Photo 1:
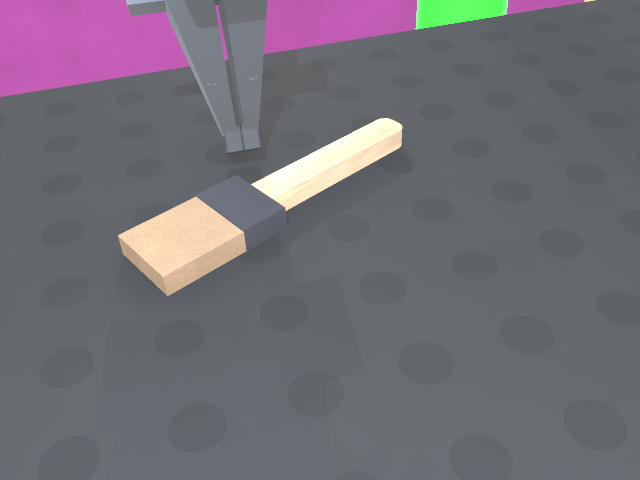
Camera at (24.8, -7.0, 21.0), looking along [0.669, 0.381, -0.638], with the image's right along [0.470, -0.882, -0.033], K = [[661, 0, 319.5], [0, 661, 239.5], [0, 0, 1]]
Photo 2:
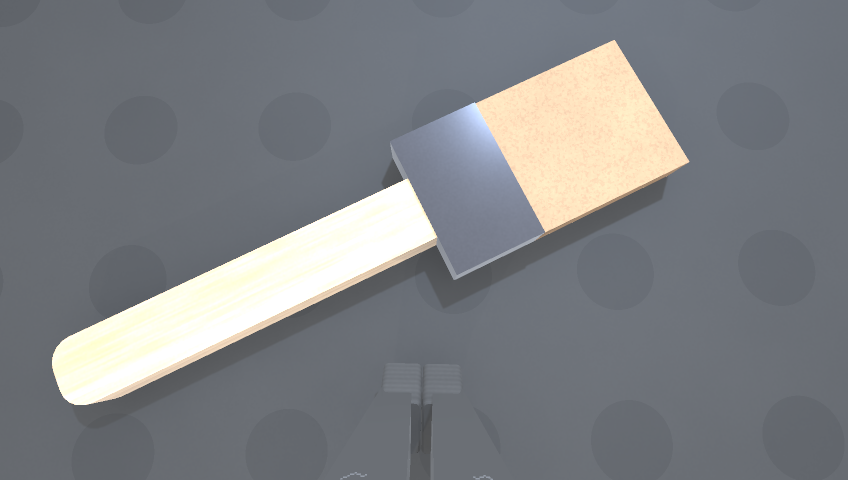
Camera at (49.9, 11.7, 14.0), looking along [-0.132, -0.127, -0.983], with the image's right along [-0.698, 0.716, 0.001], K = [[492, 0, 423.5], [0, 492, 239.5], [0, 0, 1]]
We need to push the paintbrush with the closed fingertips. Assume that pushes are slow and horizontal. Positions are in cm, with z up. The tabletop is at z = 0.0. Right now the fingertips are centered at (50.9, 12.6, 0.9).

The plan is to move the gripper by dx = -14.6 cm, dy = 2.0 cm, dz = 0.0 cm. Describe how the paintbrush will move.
It slides along with almost no turn.
